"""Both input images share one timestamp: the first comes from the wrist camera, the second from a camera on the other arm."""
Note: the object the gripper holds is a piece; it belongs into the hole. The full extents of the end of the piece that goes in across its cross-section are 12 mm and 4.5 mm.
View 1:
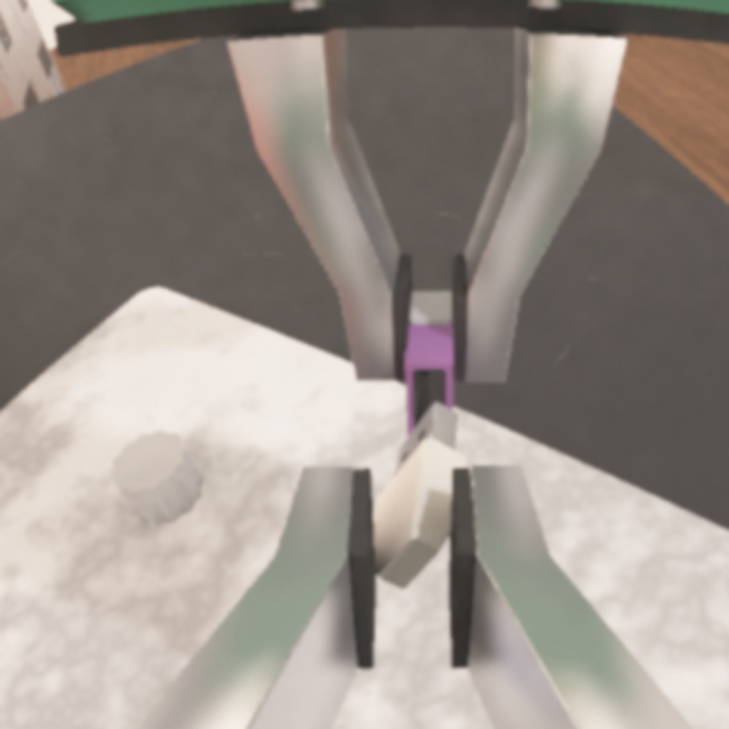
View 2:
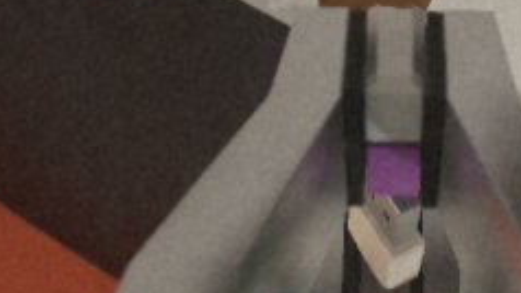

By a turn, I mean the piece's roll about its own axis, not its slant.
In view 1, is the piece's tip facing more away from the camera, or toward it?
away

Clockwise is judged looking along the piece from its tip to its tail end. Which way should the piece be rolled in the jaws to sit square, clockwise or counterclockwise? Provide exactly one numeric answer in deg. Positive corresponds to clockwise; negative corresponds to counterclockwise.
31
